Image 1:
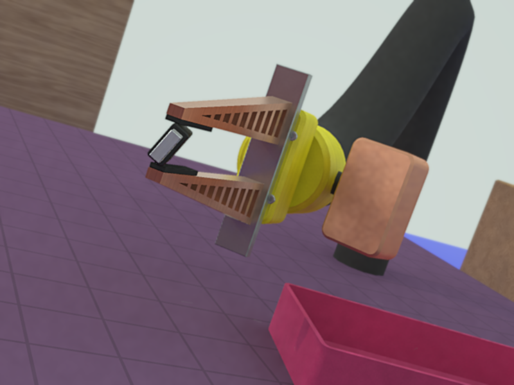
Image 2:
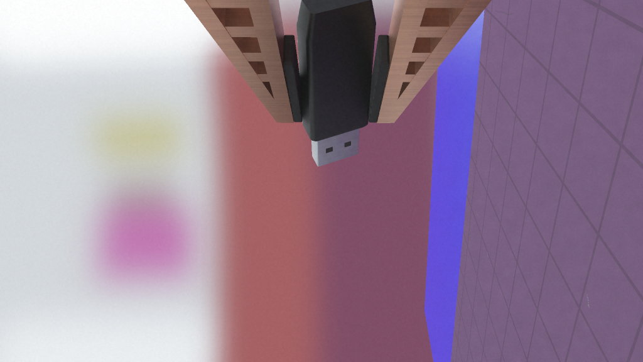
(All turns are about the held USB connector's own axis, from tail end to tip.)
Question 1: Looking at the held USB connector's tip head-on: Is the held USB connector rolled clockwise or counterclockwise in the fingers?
clockwise

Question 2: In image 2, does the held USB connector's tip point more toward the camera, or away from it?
away

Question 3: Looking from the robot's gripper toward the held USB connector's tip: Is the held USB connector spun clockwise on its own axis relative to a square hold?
no

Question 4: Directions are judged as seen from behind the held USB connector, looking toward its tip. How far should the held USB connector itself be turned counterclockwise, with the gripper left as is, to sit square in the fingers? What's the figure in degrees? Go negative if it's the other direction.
-23
